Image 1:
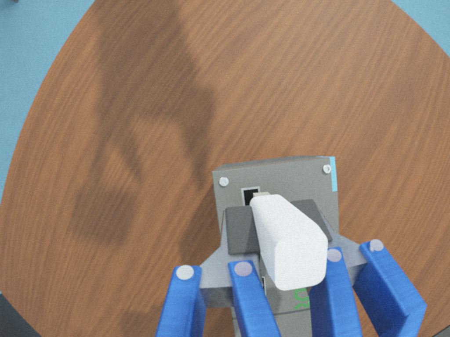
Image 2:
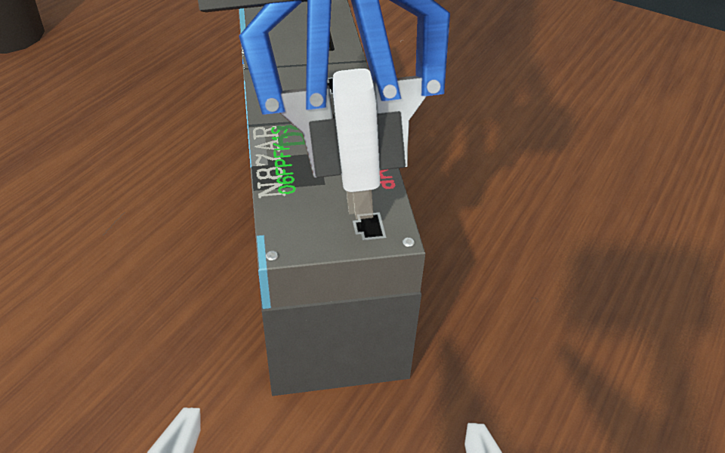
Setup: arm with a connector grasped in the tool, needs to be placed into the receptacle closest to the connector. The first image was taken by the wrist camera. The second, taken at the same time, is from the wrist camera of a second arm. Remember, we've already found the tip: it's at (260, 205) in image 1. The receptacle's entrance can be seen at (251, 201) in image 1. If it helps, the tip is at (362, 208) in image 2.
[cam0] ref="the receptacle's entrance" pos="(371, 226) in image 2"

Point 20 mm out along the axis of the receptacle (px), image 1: (254, 211)
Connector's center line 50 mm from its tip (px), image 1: (293, 251)
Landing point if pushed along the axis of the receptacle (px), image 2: (362, 226)
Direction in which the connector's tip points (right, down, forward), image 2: [0.06, 0.72, 0.69]
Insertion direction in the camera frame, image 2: [-0.03, 0.71, 0.71]
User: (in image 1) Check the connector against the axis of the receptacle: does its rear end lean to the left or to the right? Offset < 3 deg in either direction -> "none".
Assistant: Right
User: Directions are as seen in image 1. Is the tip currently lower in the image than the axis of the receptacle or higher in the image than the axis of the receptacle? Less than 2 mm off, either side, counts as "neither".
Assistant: neither
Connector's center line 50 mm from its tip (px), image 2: (354, 97)
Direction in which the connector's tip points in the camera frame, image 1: [-0.01, -0.08, 1.00]
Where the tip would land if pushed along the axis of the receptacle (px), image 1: (259, 200)
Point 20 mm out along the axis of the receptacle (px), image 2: (373, 187)
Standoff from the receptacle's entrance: 10 mm
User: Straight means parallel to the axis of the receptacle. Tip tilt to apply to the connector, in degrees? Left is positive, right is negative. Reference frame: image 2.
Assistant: +5°
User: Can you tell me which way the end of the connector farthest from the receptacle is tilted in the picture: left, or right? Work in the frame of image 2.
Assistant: Left
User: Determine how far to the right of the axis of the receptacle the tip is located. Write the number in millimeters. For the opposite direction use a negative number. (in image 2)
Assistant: -4
